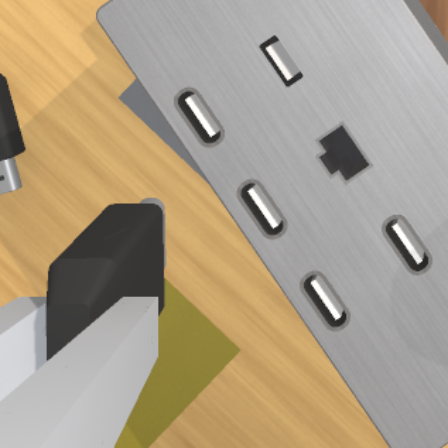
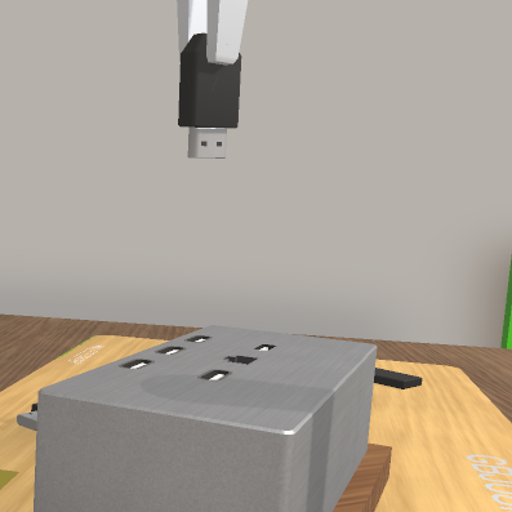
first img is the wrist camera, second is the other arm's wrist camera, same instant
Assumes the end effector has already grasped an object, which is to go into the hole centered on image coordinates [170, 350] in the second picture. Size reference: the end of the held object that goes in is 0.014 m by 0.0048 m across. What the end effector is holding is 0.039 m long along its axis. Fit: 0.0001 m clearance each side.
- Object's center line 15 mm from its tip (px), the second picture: (208, 111)
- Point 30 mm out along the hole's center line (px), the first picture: (230, 250)
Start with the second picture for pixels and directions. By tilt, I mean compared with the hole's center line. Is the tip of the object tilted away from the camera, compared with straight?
Yes
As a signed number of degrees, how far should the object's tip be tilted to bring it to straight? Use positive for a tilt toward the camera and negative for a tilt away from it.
+4°
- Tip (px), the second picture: (206, 158)
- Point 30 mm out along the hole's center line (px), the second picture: (176, 258)
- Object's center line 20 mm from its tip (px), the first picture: (114, 284)
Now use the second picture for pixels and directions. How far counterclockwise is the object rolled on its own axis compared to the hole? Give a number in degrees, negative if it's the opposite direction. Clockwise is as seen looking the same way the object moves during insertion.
-34
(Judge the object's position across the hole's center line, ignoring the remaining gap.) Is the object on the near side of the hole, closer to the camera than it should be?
No
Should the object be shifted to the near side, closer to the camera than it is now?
Yes
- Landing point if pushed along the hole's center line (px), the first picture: (240, 154)
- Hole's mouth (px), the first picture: (262, 209)
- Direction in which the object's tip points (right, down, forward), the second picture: [-0.03, 0.98, 0.21]
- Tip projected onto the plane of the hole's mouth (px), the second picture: (194, 345)
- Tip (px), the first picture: (152, 235)
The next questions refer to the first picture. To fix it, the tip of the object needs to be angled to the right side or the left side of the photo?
It needs to be angled to the right side.
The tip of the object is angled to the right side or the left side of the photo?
It is angled to the left side.
